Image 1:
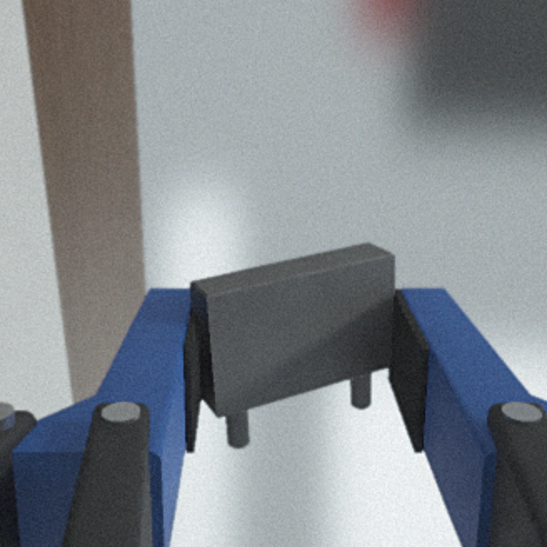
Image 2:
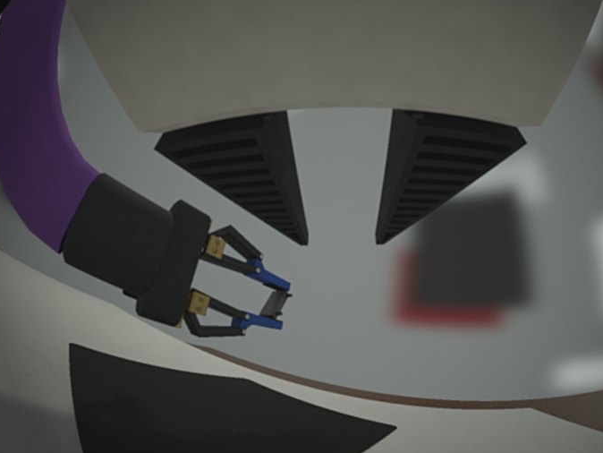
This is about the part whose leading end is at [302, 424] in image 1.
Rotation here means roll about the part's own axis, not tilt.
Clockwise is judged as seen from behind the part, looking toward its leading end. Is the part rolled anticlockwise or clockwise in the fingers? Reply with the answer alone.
Anticlockwise
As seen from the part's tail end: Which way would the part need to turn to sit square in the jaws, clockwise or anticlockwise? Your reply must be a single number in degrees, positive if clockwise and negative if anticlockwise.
+25
